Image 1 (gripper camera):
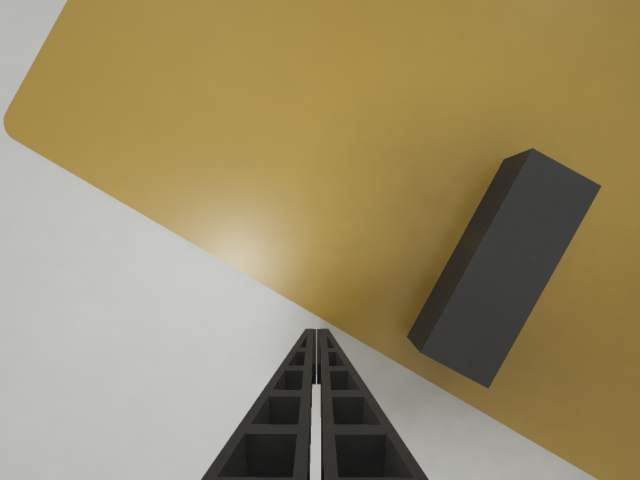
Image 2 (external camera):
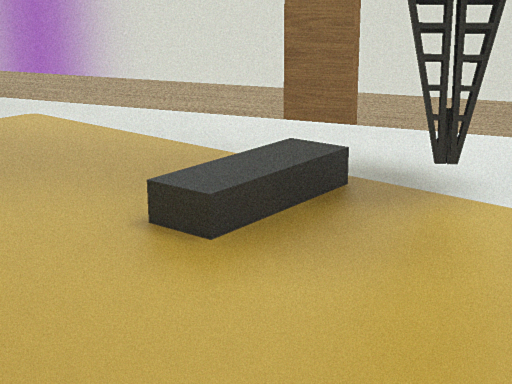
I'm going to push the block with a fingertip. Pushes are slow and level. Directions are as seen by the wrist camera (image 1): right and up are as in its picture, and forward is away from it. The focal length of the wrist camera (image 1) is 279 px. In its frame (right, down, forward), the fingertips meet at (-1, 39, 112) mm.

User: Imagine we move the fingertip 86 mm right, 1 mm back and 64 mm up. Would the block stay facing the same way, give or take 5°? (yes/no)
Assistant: no
